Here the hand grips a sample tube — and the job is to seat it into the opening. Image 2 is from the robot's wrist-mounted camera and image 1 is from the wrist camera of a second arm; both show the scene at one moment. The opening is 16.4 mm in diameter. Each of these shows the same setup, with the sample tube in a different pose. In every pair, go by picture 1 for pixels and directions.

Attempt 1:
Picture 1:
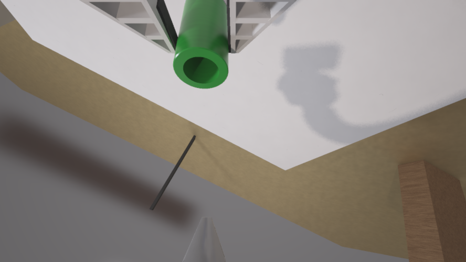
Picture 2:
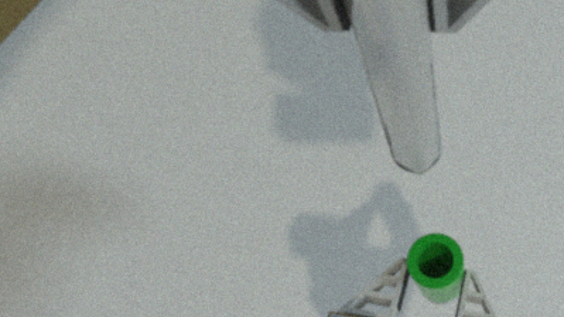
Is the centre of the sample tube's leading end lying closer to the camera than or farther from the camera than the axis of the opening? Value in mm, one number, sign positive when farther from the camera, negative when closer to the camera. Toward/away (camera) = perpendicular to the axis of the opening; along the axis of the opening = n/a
+14.3
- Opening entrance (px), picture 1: (201, 71)
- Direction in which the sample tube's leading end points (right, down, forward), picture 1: [-0.01, -0.91, 0.41]

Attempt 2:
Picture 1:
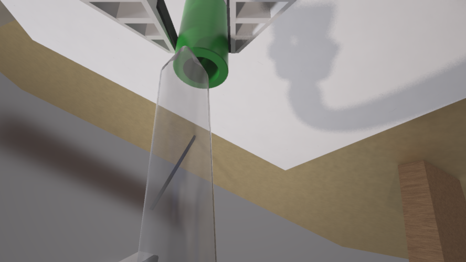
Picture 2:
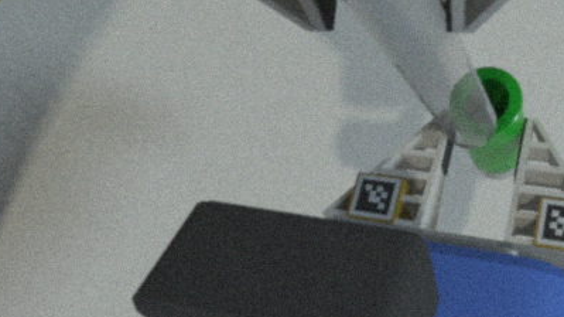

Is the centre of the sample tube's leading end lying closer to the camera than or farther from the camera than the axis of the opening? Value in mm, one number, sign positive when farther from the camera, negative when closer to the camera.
-15.3
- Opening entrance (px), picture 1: (201, 71)
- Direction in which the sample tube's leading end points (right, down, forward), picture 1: [-0.10, -0.89, 0.45]

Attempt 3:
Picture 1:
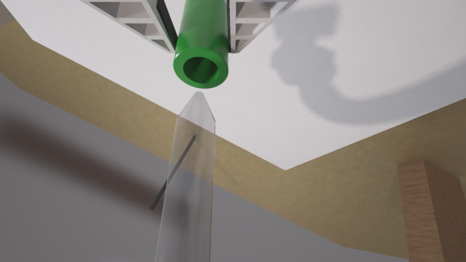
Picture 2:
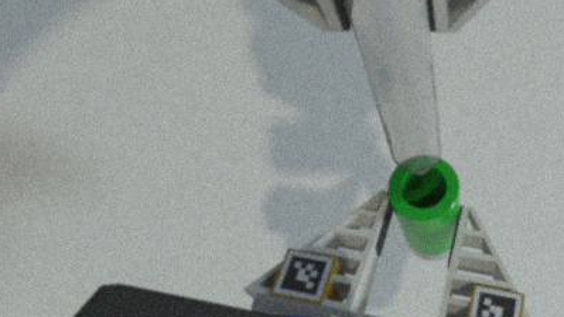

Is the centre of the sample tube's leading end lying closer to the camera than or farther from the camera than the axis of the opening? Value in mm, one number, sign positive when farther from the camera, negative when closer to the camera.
0.0
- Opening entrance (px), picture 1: (201, 71)
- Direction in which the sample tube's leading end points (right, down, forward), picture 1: [-0.01, -0.90, 0.44]

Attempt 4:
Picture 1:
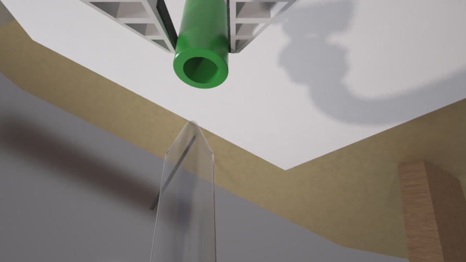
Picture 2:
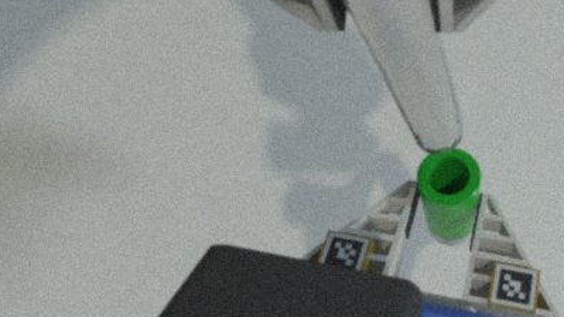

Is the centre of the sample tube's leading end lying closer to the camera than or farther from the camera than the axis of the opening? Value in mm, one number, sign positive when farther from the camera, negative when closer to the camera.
-4.2
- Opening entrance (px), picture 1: (201, 71)
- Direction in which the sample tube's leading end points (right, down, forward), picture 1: [-0.09, -0.83, 0.56]

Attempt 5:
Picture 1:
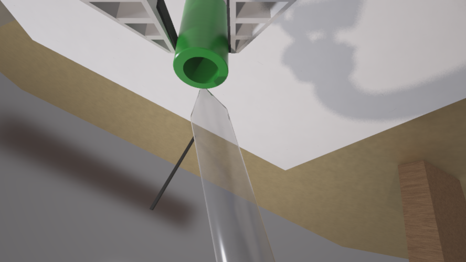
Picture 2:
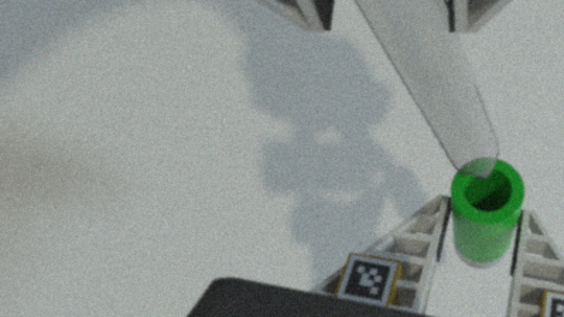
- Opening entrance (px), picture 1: (201, 71)
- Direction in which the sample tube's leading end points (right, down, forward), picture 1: [-0.26, -0.84, 0.47]

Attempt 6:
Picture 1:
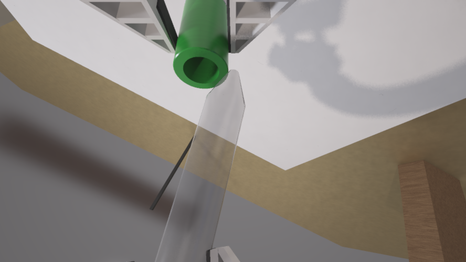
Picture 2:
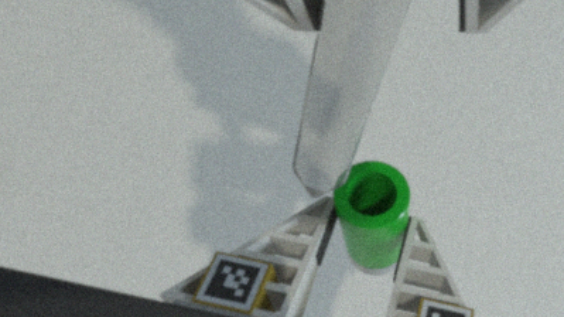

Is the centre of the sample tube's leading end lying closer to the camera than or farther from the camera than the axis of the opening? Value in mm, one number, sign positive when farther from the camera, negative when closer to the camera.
-10.5
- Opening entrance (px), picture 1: (201, 71)
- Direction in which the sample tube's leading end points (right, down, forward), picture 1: [0.23, -0.93, 0.28]
